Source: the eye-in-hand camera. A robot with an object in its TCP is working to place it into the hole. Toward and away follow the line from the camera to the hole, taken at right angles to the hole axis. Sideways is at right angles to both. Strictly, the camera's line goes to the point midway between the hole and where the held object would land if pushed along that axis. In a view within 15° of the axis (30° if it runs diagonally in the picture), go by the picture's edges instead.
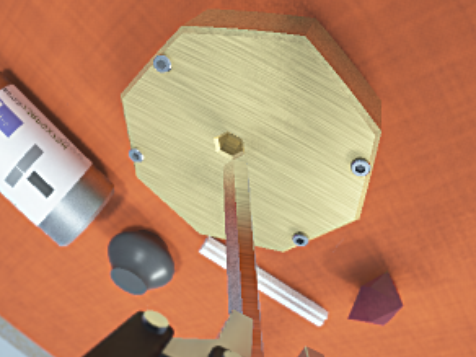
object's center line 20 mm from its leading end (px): (238, 215)
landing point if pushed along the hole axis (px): (242, 155)
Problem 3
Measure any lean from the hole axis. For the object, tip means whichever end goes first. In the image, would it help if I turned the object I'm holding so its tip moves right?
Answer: Yes
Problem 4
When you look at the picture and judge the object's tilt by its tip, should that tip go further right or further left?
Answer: The tip should go further right.
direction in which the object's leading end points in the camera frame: [-0.06, -0.84, 0.54]
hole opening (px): (229, 146)
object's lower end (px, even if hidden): (235, 167)
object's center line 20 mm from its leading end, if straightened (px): (215, 205)
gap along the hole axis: 7.6 mm
